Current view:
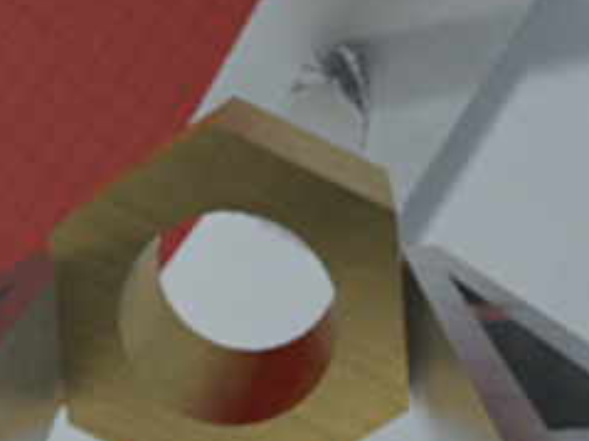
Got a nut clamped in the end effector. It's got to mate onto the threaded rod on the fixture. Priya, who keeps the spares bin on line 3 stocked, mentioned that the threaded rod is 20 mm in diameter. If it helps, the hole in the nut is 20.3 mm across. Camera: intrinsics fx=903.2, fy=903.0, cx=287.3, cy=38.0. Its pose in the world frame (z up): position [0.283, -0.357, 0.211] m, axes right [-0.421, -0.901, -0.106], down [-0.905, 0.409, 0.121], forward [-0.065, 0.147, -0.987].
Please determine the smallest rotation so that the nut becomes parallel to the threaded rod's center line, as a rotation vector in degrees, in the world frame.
[-3, -1, 0]

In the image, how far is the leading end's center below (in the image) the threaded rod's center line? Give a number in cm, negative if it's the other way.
-0.53
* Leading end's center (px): (248, 260)
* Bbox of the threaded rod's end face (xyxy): [274, 91, 362, 178]
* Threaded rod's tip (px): (318, 135)

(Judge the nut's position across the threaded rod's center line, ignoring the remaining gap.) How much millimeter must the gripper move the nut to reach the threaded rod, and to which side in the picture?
1.6 mm to the right

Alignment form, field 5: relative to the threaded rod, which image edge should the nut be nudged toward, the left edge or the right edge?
Right edge
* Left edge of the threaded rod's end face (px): (274, 134)
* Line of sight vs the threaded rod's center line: 14 deg

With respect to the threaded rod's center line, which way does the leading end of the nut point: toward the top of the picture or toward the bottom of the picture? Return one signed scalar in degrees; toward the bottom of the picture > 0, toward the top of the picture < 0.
2

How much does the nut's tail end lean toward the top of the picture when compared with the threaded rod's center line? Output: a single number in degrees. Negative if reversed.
2

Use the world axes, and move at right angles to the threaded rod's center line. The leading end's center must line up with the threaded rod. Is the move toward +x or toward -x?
-x
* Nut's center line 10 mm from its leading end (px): (237, 293)
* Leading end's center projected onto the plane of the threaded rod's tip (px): (310, 109)
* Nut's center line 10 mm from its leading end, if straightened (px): (233, 296)

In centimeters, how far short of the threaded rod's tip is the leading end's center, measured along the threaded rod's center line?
Hard to tell from nearly end-on: probably 7.70 to 9.60 cm. A side view would settle it.

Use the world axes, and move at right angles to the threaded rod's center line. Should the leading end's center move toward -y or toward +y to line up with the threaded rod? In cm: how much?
0.07 cm +y

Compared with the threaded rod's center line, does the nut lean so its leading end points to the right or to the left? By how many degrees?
2 deg left
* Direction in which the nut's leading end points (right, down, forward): [0.06, -0.08, 0.99]
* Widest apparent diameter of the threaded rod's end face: 89 px
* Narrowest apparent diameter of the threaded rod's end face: 86 px
